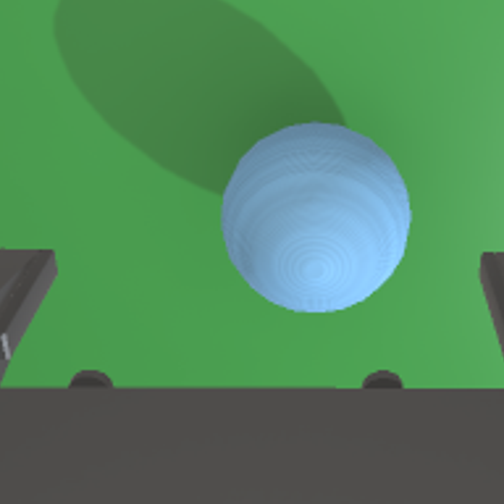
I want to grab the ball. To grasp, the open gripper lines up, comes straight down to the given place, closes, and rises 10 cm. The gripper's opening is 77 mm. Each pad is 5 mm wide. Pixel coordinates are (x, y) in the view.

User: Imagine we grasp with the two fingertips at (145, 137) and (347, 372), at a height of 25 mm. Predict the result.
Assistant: It slips out as the fingers close.
